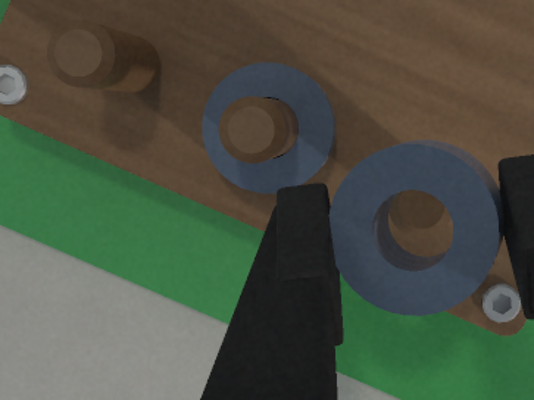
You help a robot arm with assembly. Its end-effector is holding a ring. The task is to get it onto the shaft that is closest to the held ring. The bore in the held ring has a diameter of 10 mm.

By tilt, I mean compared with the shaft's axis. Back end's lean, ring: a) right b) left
b
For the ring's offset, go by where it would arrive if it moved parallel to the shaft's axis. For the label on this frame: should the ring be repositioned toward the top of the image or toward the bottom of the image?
Top
